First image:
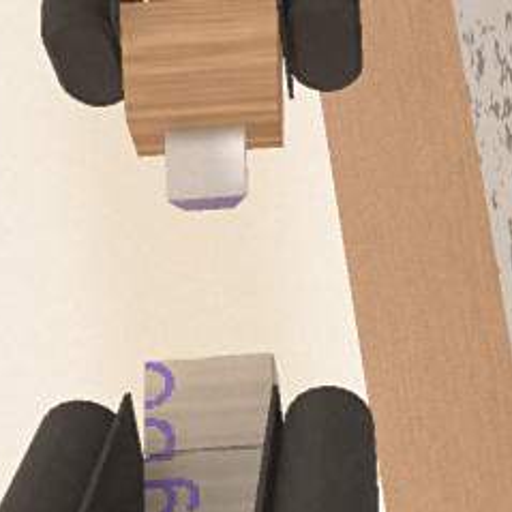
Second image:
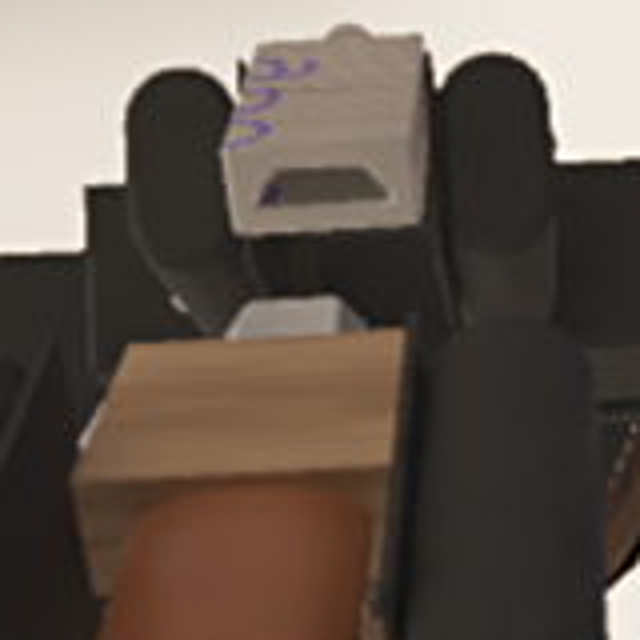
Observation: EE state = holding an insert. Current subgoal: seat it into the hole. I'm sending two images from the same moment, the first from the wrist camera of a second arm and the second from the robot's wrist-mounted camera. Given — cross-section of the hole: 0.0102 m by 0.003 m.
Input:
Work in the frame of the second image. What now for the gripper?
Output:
It's lined up and straight, so slide it straight in.
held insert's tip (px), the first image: [208, 204]
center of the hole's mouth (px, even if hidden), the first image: [212, 369]
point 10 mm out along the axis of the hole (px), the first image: [210, 291]
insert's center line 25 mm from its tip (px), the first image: [203, 34]
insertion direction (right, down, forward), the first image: [0.08, 0.94, -0.32]
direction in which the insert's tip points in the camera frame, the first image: [0.08, 0.94, -0.32]
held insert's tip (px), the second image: [295, 316]
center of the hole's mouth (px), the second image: [321, 187]
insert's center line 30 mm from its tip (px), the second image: [246, 559]
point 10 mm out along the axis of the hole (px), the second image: [310, 243]
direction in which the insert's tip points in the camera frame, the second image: [-0.02, -0.56, 0.83]
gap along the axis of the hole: 21.7 mm
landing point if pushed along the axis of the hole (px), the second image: [321, 187]
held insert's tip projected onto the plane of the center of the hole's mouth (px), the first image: [212, 369]
